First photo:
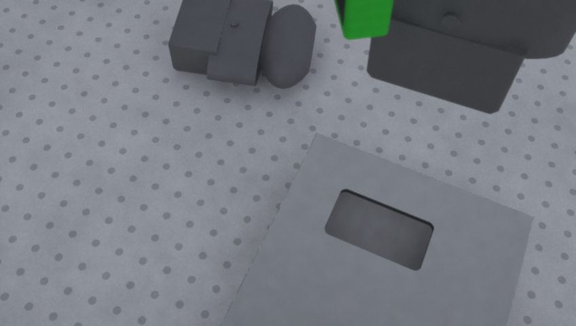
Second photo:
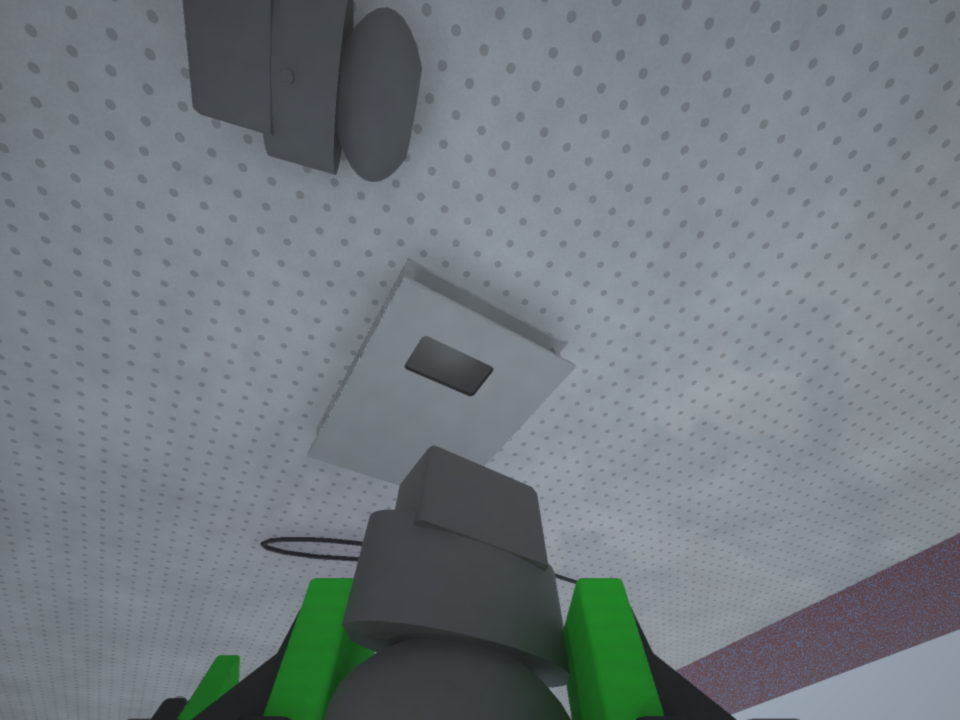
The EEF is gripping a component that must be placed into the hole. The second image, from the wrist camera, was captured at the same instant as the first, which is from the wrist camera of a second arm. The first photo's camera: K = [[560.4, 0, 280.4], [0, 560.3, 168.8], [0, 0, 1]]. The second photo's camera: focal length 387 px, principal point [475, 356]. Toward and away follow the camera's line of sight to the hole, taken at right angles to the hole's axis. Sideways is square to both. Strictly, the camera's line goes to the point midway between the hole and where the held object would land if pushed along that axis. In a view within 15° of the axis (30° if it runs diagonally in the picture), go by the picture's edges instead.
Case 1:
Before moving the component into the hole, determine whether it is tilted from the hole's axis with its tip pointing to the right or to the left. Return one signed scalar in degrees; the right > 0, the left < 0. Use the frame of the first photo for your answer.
4
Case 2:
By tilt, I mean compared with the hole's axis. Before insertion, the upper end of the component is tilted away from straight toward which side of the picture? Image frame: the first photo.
Left
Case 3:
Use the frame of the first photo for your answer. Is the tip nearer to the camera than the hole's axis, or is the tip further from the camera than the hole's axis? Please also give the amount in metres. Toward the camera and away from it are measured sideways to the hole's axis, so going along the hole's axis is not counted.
0.0122 m further
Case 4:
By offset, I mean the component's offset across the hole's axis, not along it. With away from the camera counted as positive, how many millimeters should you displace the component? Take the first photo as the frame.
-12.2 mm
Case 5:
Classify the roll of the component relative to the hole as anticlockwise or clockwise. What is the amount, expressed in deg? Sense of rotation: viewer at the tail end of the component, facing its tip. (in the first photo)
0°
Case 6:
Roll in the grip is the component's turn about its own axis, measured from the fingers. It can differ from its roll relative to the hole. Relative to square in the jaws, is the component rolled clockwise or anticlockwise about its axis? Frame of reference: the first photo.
Clockwise
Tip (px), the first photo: [438, 71]
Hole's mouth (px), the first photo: [379, 228]
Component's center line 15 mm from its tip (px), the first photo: [452, 24]
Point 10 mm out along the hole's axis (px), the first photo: [385, 215]
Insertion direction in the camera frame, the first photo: [-0.03, 0.49, 0.87]
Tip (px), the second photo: [469, 485]
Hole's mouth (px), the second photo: [449, 368]
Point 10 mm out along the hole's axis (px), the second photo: [449, 383]
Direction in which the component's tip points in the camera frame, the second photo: [0.00, -0.54, 0.84]
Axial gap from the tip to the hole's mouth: 0.0647 m
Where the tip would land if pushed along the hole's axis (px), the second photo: [460, 343]
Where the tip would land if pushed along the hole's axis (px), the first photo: [385, 195]
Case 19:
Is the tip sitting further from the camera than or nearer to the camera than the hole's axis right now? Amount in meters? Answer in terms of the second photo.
0.0115 m nearer
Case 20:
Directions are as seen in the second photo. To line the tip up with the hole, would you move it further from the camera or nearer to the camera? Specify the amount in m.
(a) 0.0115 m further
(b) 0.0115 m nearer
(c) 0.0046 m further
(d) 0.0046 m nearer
a
